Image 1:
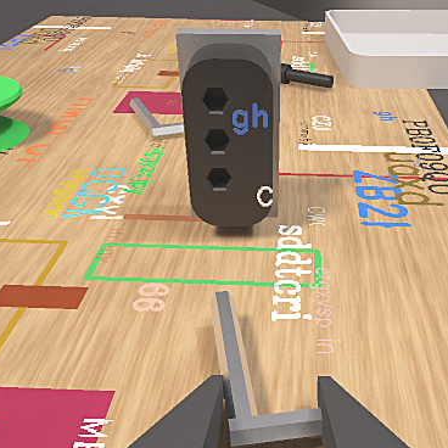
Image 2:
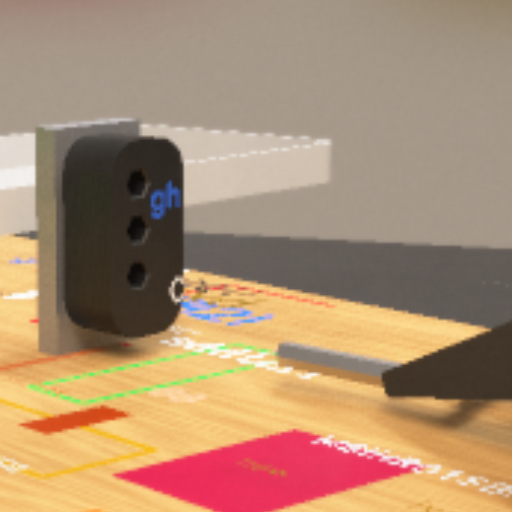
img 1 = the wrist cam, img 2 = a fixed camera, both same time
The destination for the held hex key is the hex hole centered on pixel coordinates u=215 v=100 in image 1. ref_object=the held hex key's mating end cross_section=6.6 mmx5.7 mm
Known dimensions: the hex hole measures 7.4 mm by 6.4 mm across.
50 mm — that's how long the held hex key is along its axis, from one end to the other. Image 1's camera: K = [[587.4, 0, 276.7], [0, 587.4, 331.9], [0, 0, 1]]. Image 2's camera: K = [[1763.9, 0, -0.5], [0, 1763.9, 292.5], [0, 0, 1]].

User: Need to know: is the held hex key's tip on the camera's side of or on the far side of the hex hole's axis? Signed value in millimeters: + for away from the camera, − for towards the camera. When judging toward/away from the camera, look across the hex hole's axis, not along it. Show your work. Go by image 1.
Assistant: Image 1: tip at (221, 299), hex hole at (215, 100)
Image 2: tip at (281, 353), hex hole at (138, 184)
Let g be the gap along the axis, d the offset away from image 1's camera, and s the offset to the right in image 1
s ≈ 8.5 mm
In image 1 it looks 48.5 mm out along the axis: 0.3 g + 0.95 d - 0.07 s = 48.5
In image 2 it looks 40.1 mm out along the axis: 0.71 g + 0.02 d + 0.7 s = 40.1
Solving: g = 47.1 mm, d = 36.8 mm
Final answer: 36.8
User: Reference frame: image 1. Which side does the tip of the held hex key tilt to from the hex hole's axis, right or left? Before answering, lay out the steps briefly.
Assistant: Tip at (221, 299)
50 mm back along its center line: (247, 443)
If it were straight, that would be at (209, 440)
The difference has a component of 37.9 px right
At about 4.88 px/mm, that's 37.9 / 4.88 = 7.8 mm
Its tail end leans asin(7.8 / 50) = 9° that way, so its tip points left
Final answer: Left
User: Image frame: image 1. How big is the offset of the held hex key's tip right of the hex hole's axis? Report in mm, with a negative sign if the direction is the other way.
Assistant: 8.5
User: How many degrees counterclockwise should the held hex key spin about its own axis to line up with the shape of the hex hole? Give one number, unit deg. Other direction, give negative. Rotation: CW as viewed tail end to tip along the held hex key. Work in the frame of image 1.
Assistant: 0
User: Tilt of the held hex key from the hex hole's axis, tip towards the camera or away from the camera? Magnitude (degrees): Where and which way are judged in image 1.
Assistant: Towards, 1°
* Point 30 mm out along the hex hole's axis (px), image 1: (208, 137)
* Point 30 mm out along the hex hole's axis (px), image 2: (224, 194)
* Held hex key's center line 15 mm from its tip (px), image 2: (335, 364)
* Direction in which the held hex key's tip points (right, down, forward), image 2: [-0.76, -0.15, 0.64]
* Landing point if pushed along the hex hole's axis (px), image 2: (145, 324)
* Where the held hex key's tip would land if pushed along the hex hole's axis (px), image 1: (228, 218)
